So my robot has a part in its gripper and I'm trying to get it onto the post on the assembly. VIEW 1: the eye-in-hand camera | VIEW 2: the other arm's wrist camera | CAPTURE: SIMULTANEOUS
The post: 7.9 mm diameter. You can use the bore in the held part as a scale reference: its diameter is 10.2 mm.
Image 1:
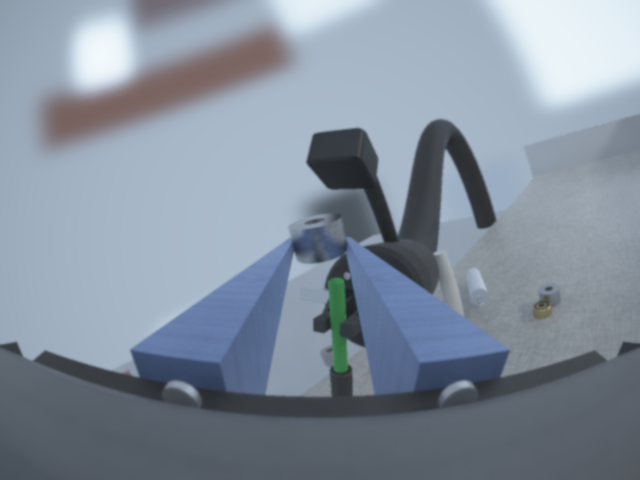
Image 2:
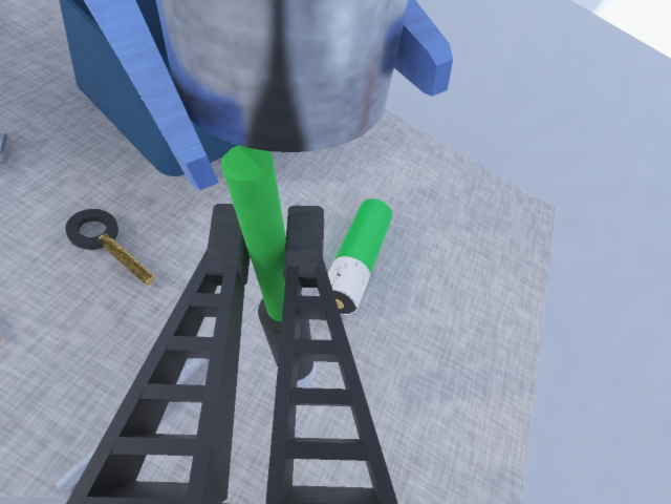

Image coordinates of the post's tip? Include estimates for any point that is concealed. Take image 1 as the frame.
(335, 280)
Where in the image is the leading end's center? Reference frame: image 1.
(321, 253)
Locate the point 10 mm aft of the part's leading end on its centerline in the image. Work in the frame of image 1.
(317, 234)
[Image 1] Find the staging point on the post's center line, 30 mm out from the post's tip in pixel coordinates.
(331, 219)
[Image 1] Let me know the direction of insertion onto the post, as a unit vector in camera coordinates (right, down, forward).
[0.07, 0.97, 0.22]
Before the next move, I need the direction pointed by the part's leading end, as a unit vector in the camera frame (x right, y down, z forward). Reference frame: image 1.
[0.21, 0.94, 0.28]
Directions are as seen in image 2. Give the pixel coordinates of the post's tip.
(246, 158)
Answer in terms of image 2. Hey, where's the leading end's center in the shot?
(284, 89)
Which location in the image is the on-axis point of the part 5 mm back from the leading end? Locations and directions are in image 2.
(284, 49)
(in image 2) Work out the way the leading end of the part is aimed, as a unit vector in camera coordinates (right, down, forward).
[-0.10, 0.62, 0.77]
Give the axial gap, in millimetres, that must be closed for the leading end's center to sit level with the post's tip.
13 mm
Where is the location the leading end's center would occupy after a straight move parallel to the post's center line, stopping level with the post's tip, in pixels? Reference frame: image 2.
(292, 163)
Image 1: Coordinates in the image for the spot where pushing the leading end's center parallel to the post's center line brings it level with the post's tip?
(323, 278)
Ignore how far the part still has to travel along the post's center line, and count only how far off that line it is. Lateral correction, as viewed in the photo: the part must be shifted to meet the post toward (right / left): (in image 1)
Right
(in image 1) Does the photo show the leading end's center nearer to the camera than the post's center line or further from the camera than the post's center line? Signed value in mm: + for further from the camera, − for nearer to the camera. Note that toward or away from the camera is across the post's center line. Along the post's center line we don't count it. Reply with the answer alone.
4
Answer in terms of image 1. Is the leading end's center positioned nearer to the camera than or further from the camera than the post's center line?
Further
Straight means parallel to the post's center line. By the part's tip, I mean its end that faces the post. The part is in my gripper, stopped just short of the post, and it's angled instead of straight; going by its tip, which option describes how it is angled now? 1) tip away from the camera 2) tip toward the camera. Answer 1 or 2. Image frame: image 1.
1
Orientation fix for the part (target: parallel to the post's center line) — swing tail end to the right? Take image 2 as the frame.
No
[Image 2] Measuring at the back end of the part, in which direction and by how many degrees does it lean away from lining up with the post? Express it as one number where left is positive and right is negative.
-7°
